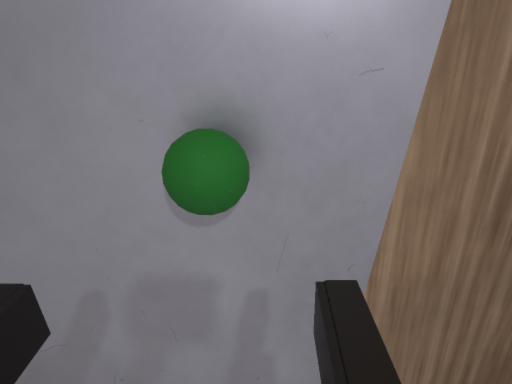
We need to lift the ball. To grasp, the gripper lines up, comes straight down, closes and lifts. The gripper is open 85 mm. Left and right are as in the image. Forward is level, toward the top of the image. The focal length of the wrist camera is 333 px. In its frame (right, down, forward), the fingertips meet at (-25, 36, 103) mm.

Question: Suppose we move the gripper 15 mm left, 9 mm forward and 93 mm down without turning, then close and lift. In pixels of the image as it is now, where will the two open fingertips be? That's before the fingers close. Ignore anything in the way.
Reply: (113, 171) and (266, 168)

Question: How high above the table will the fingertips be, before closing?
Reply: 29 mm

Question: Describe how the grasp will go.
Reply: It's held firmly, and lifts cleanly.

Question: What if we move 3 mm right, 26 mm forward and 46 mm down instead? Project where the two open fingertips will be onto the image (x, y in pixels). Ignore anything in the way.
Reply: (100, 176) and (311, 171)

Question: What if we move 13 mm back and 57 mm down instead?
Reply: (120, 241) and (297, 239)
